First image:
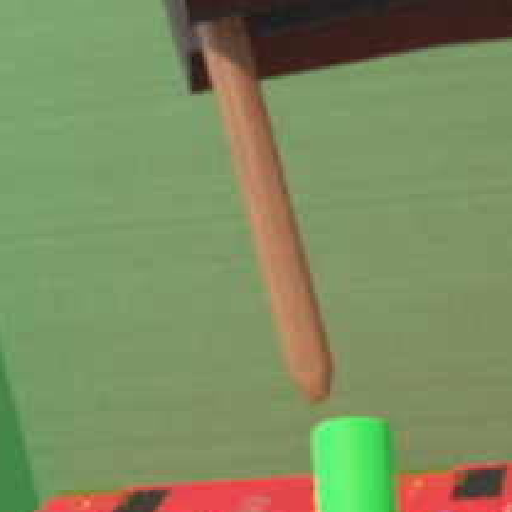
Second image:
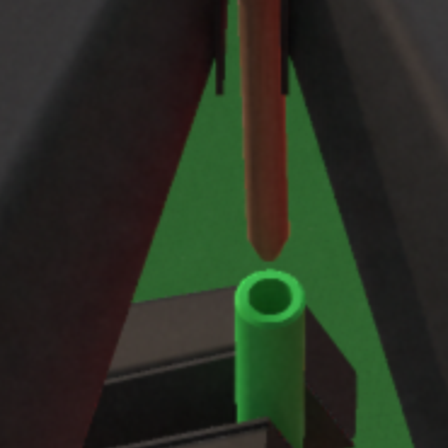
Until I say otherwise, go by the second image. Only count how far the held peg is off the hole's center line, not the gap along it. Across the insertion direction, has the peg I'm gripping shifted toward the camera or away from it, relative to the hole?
It has shifted away from the camera.
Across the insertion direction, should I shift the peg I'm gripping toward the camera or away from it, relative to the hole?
I should shift it toward the camera.
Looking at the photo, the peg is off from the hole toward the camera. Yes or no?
No
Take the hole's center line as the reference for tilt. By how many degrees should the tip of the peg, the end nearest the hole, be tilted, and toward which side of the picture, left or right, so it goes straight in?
2° to the left
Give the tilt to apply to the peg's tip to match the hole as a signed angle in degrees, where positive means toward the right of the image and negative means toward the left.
-2°
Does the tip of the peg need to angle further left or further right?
Further left
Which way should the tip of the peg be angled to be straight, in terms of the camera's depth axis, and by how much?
Away from the camera, 11°
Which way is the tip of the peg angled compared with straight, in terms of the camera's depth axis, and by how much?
Toward the camera, 11°
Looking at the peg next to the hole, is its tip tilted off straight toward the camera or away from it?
Its tip is tilted off toward the camera.
